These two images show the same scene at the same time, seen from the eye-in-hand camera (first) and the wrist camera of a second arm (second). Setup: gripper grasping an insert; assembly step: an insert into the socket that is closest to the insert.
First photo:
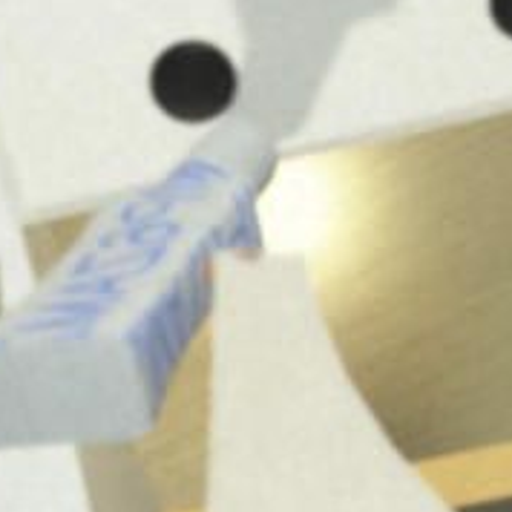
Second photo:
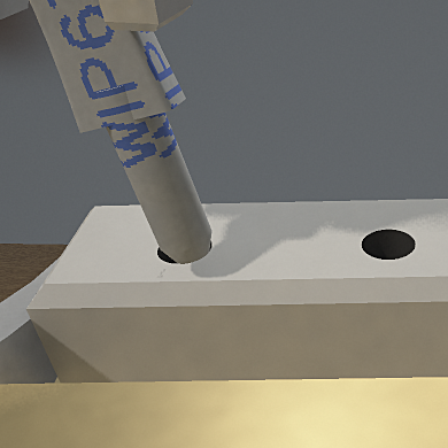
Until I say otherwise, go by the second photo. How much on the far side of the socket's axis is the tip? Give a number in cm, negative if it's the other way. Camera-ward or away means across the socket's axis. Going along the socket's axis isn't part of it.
-0.53
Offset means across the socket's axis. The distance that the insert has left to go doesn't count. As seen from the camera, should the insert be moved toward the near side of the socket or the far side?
far
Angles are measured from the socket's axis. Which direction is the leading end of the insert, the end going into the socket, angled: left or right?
right
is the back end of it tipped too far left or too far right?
left
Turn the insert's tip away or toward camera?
away
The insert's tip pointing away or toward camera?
toward
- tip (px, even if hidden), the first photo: [245, 151]
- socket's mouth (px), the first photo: [193, 82]
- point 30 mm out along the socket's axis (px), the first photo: [181, 288]
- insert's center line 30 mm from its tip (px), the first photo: [105, 322]
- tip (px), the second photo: [192, 255]
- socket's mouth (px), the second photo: [184, 248]
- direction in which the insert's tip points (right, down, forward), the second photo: [0.24, 0.85, 0.48]
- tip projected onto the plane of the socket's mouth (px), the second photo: [197, 272]
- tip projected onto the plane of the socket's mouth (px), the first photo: [245, 138]
